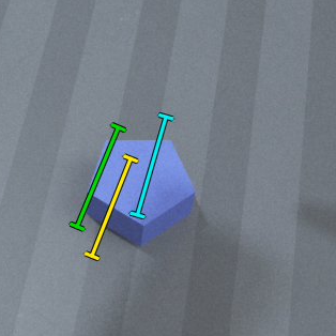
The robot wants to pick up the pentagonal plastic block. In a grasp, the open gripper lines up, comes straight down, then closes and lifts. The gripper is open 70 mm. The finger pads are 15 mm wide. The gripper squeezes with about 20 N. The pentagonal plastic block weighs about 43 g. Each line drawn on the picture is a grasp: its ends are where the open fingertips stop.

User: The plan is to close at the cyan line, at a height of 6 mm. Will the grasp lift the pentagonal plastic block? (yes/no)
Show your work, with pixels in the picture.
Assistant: Open fingertips: (137, 215) and (166, 116)
Way in: a finger hits the pentagonal plastic block at (152, 204).
Answer: no
